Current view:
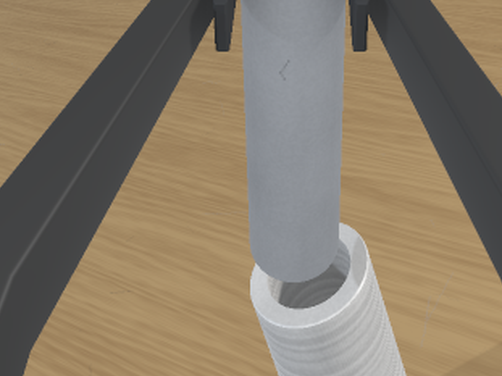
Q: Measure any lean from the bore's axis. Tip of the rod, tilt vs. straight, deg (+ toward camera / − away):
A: -12.9°
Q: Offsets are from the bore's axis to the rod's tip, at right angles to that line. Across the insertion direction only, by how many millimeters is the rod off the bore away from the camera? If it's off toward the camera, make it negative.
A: -5 mm
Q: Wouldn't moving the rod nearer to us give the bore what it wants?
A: No
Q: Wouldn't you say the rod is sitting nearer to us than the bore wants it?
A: Yes
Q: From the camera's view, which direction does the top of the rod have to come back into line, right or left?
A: Left
